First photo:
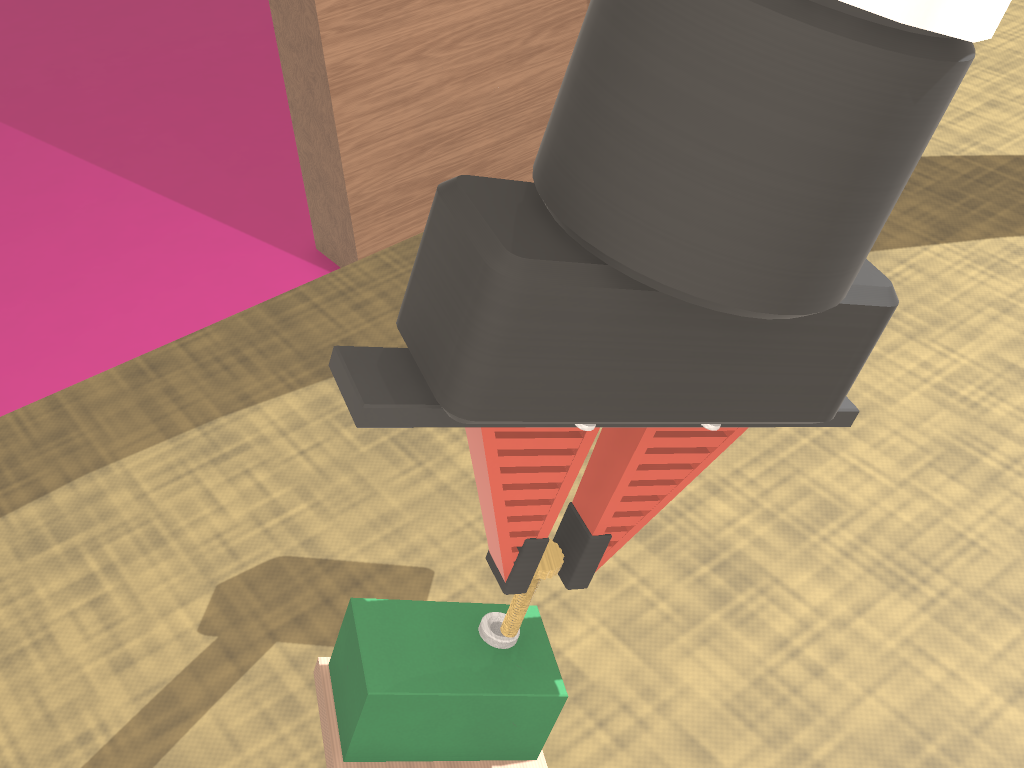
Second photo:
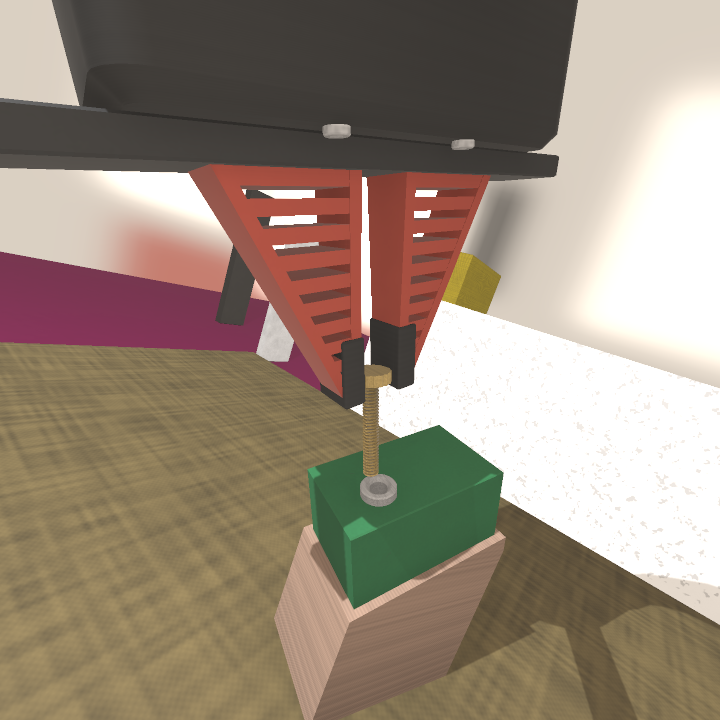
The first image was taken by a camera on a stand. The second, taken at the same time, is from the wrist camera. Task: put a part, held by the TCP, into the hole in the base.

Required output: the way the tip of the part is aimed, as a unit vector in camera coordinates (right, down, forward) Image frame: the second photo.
[0.01, 0.97, 0.26]
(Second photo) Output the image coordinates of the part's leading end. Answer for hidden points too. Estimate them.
(370, 472)
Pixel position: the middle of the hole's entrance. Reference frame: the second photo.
(378, 485)
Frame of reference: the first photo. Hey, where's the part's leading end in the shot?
(508, 630)
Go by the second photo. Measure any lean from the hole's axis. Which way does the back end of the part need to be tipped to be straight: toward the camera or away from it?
The back end needs to be tipped toward the camera.
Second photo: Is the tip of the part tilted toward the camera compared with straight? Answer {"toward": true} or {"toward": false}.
{"toward": true}
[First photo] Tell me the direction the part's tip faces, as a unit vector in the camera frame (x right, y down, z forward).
[-0.26, 0.73, 0.63]
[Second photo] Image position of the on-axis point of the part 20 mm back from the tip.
(370, 412)
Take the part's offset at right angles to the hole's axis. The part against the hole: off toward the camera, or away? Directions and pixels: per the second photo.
away
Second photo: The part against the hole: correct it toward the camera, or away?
toward the camera
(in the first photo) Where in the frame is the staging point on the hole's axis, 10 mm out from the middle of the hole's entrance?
(512, 600)
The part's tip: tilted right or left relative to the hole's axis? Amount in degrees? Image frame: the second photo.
0.6° left
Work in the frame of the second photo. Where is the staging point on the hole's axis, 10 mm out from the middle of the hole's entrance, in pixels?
(378, 458)
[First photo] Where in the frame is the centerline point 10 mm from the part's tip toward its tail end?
(518, 608)
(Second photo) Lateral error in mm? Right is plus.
-2 mm
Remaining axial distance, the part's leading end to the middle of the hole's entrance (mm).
2 mm
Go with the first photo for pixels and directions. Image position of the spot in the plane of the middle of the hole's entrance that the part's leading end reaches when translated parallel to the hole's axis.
(506, 636)
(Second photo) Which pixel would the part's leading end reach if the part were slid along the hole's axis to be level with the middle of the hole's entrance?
(370, 478)
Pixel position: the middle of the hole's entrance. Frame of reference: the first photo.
(501, 626)
